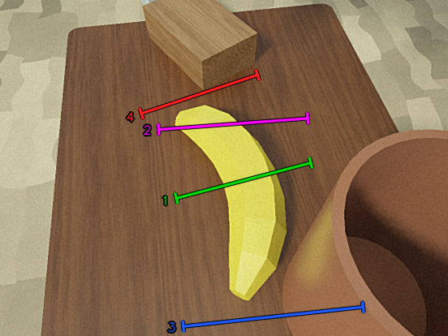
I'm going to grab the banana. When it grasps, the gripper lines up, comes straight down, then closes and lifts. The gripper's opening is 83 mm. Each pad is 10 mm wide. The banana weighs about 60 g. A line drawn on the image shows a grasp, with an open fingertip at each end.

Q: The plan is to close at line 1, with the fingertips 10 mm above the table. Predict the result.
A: It's held firmly, and lifts cleanly.
